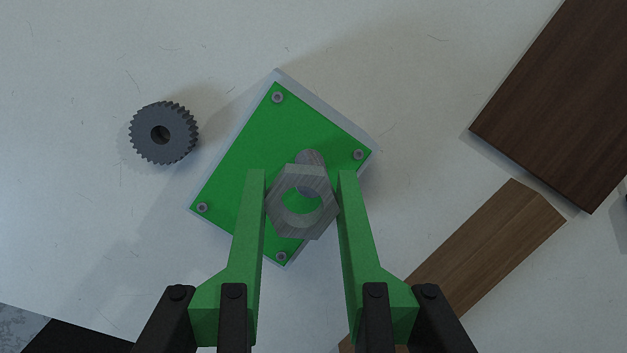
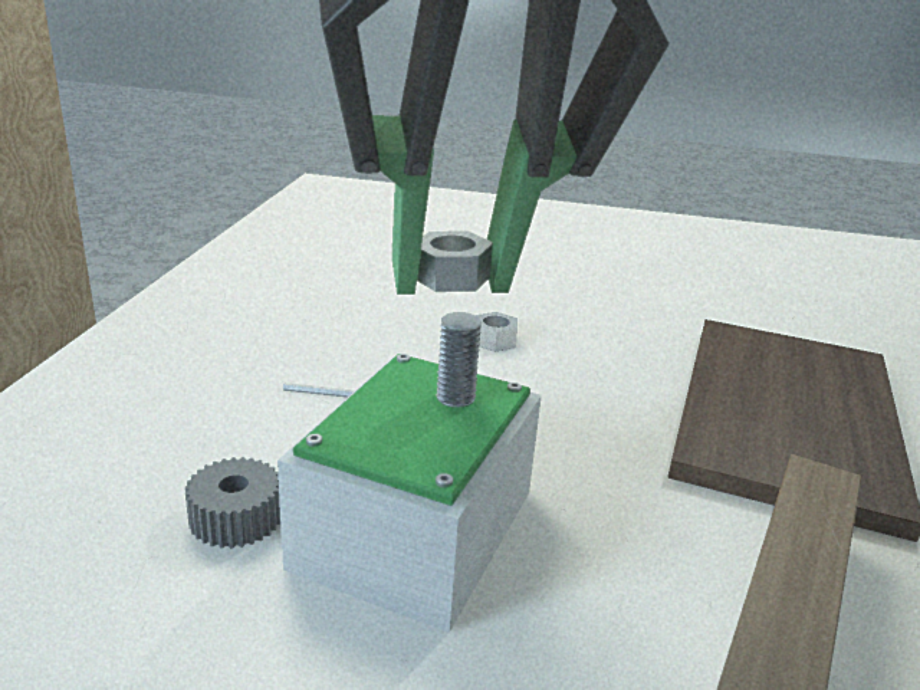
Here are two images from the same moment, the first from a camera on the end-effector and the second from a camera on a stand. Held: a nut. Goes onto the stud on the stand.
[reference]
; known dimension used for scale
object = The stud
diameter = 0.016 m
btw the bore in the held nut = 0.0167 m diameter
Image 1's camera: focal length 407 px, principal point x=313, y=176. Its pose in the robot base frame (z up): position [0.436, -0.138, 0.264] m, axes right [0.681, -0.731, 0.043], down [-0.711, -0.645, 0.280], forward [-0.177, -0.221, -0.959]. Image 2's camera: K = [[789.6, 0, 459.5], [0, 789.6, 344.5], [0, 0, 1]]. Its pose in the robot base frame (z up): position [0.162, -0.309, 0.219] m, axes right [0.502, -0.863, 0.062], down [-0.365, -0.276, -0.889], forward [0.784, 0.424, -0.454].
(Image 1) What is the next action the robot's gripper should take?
Tilt the nut's back end 2° to the right, pivoting on its leading end. Shift the nut 4.7 mm to the right. Then slide it straight on.
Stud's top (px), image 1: x=311, y=182
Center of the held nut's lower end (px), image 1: x=301, y=195
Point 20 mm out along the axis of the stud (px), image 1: x=313, y=196
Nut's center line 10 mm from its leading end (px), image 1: x=301, y=203
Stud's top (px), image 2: x=461, y=319
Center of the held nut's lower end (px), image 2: x=451, y=277
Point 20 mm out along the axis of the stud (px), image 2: x=464, y=270
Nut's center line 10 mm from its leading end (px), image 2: x=452, y=252
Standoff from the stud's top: 17.3 mm
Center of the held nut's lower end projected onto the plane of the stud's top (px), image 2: x=449, y=320
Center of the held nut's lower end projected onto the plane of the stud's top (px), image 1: x=301, y=182
